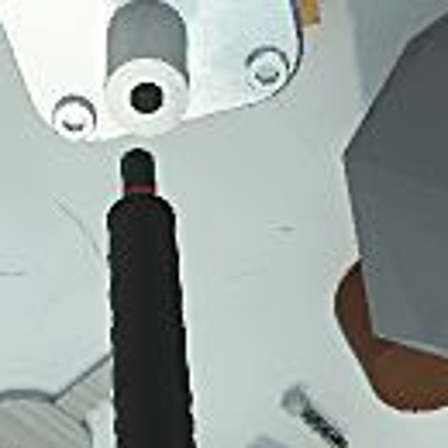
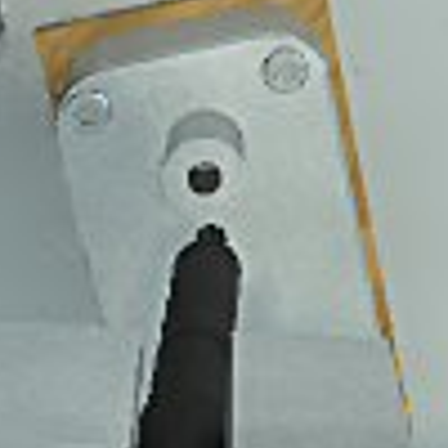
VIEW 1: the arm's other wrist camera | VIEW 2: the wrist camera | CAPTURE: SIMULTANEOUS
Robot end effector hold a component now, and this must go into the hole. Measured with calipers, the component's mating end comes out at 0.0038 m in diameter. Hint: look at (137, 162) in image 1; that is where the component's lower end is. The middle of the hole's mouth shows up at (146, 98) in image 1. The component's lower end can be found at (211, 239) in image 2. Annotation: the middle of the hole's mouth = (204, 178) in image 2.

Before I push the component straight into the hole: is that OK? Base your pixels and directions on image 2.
No. Swing the component's rear end 2 degrees right, pivoting on its tip. Move the component 0.9 mm left and 2.4 mm towards the camera. Then slide it straight in.
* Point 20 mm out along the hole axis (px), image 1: (146, 194)
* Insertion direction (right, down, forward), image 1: [-0.01, -0.76, 0.65]
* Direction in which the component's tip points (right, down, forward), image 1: [-0.05, -0.76, 0.65]
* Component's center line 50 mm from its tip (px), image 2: (187, 410)
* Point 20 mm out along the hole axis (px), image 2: (203, 227)
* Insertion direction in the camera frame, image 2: [-0.03, -0.33, 0.94]
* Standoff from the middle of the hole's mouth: 17.1 mm
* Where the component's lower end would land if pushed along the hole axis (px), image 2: (211, 197)
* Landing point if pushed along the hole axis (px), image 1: (138, 80)
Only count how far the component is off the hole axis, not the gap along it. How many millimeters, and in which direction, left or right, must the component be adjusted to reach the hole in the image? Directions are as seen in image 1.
1.1 mm, right
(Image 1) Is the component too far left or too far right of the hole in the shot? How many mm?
Left, 1.1 mm
